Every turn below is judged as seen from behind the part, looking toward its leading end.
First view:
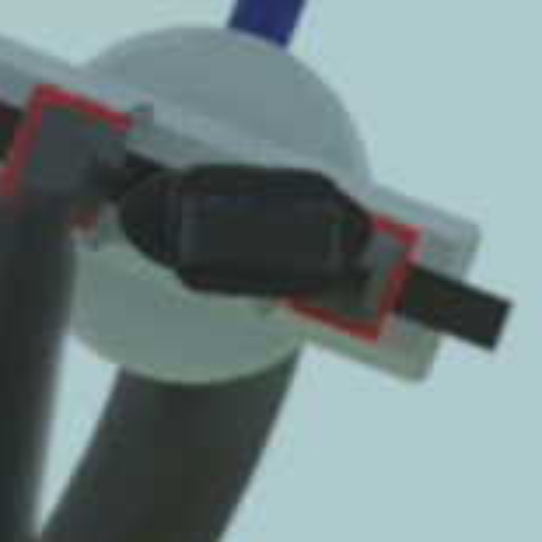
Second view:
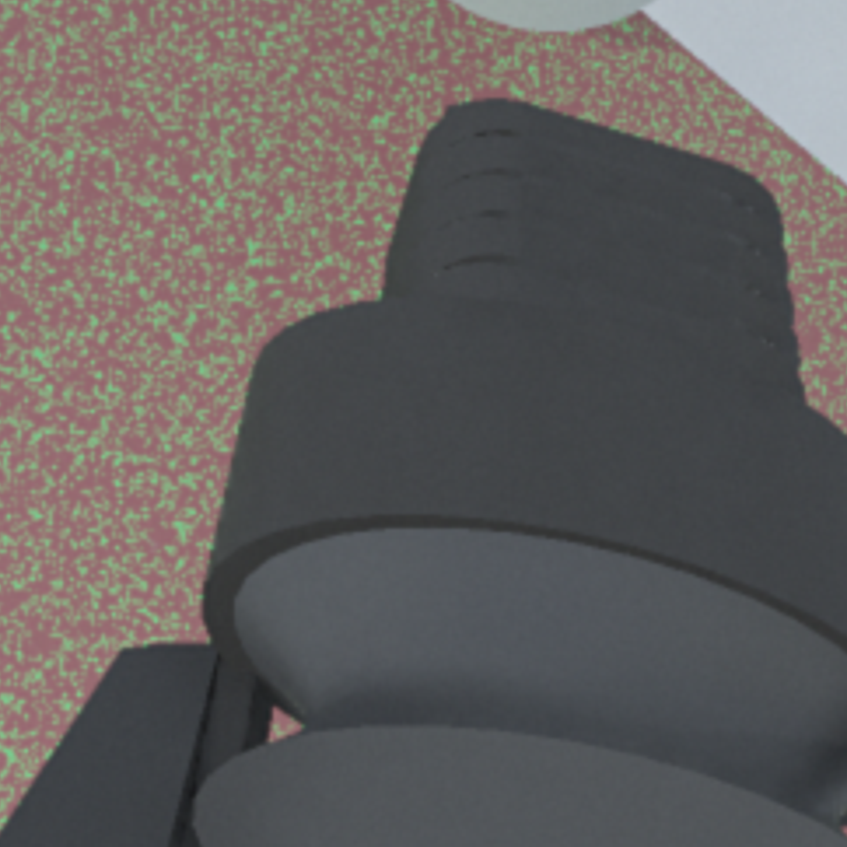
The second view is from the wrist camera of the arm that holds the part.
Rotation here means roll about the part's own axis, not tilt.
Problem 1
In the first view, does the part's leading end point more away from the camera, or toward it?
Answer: toward
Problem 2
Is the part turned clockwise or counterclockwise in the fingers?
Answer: clockwise
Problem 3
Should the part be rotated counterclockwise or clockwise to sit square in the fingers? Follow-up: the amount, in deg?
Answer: 18.2° counterclockwise
